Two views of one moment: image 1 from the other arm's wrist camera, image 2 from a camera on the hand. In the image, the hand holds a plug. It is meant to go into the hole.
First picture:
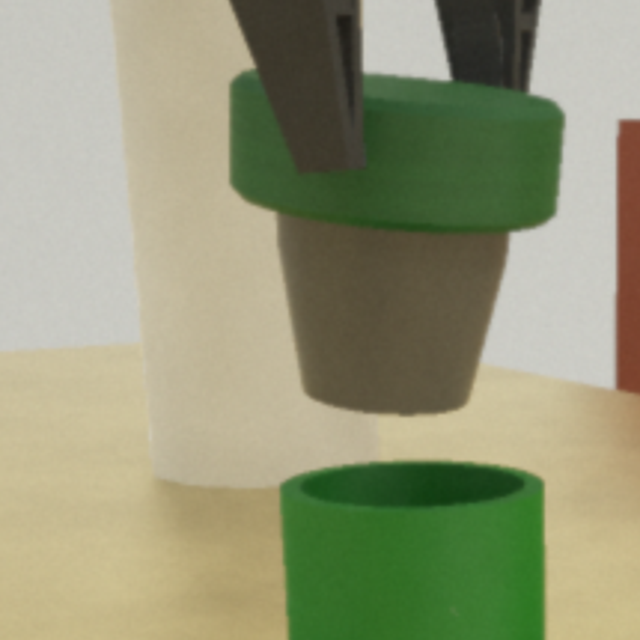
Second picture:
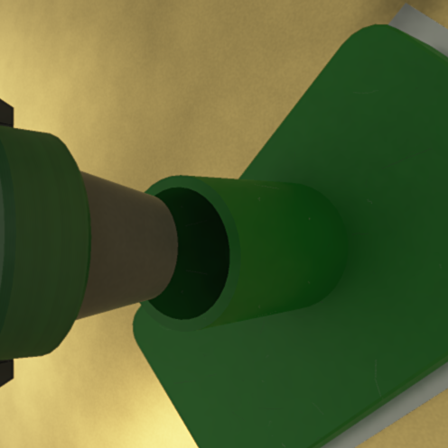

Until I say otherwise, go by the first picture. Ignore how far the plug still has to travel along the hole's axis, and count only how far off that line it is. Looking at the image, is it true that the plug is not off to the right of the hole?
Yes
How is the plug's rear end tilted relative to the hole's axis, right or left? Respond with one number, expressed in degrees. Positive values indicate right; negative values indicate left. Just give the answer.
5
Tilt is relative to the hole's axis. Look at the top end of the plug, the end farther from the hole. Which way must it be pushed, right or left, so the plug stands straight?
Left
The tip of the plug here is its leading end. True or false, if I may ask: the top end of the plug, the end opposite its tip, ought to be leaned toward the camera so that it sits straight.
False
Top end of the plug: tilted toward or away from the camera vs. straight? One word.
toward
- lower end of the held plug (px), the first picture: (386, 393)
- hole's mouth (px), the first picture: (413, 483)
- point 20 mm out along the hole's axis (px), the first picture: (407, 297)
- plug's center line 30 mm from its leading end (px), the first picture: (400, 97)
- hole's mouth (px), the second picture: (175, 253)
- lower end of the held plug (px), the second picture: (143, 247)
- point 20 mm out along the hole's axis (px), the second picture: (90, 259)
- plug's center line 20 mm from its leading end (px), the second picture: (36, 244)
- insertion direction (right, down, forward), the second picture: [0.78, -0.03, 0.62]
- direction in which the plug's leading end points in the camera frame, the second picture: [0.85, 0.03, 0.52]
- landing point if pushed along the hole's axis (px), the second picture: (183, 245)
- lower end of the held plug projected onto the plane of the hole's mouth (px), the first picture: (389, 485)
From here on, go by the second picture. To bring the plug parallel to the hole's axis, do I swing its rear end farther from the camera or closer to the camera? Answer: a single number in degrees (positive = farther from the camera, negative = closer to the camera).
-7
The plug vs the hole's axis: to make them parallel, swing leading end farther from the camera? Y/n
yes
